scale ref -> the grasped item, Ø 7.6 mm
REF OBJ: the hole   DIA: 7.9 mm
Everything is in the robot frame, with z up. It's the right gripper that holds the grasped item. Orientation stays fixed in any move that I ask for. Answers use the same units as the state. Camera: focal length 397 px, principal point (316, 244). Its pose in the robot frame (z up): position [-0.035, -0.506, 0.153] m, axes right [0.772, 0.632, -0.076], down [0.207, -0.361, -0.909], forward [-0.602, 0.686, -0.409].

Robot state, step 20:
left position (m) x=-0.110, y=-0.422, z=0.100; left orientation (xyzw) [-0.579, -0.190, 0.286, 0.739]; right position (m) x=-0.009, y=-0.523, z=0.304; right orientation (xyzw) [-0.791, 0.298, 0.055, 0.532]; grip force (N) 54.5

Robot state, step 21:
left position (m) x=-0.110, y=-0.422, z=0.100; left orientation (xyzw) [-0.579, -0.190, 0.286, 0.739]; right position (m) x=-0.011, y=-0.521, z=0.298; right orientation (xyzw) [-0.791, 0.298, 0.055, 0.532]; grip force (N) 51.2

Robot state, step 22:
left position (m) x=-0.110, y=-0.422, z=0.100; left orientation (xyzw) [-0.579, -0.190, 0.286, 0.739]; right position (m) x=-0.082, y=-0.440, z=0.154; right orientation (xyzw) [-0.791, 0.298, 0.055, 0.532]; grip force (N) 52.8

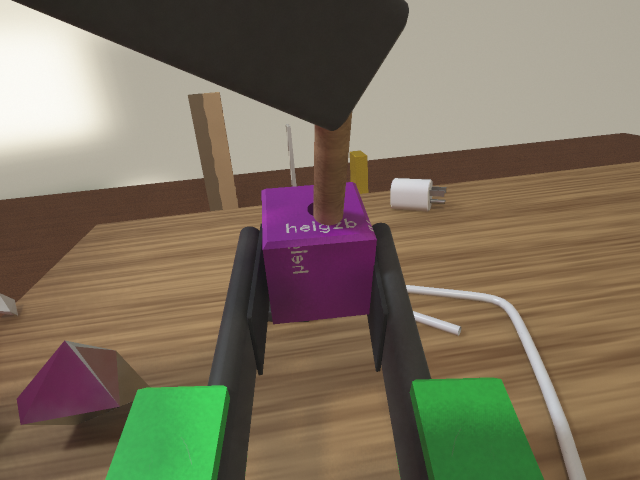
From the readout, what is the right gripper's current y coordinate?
-0.440
